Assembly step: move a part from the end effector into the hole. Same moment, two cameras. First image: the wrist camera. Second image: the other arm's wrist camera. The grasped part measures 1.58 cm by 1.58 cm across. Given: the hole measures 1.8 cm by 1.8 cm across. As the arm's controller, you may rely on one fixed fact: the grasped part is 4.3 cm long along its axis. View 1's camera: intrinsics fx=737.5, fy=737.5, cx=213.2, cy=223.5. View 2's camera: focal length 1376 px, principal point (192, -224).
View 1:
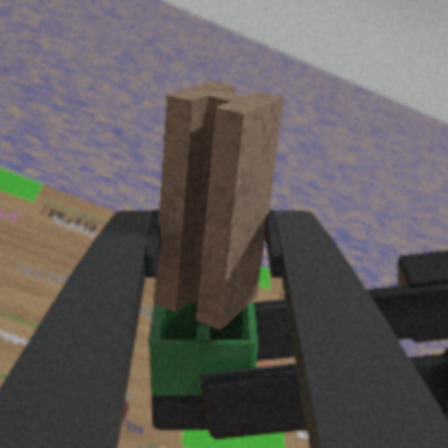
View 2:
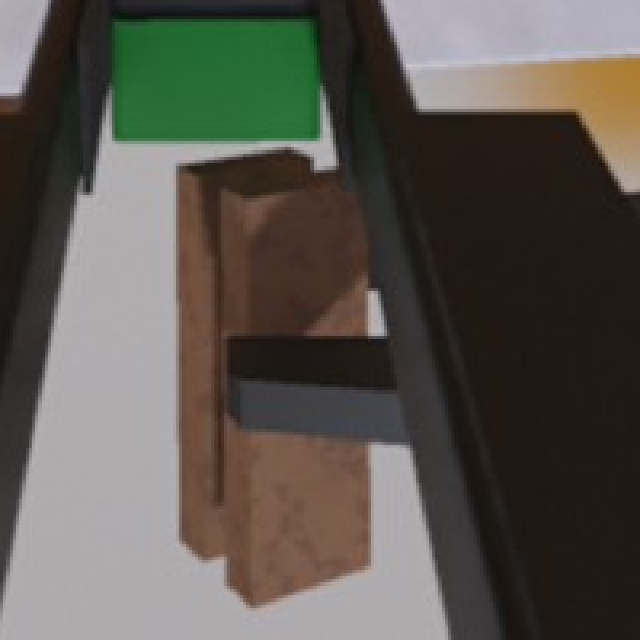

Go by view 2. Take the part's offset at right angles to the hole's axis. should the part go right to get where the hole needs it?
no

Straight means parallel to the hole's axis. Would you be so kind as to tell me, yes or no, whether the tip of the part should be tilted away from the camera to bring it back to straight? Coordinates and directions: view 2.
No

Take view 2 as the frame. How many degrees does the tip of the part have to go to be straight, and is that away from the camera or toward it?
5°, toward the camera

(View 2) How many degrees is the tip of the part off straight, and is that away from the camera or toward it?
5°, away from the camera
